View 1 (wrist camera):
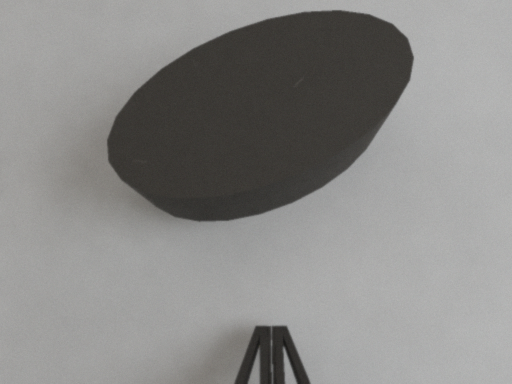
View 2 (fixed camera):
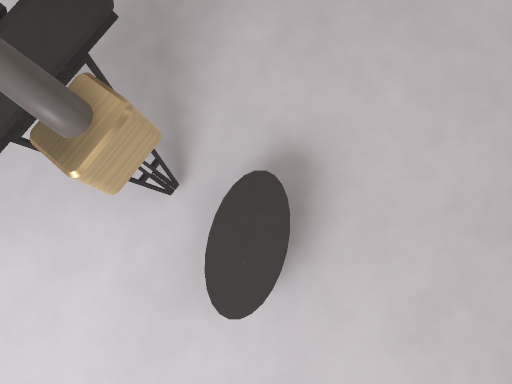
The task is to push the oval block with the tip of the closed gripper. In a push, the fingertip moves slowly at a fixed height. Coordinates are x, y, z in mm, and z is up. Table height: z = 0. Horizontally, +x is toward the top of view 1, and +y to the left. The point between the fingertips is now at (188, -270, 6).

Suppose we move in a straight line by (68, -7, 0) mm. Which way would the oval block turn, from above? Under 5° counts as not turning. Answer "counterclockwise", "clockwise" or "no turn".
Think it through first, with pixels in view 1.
The push goes from (271, 329) to (288, 139).
In view 1, it goes mostly up.
The center of mass is at (263, 123). Projected to the push's height, it's at (264, 137).
The push's line passes right of the center of mass.
Pushing up, right of the center of mass, turns it counterclockwise.
Answer: counterclockwise
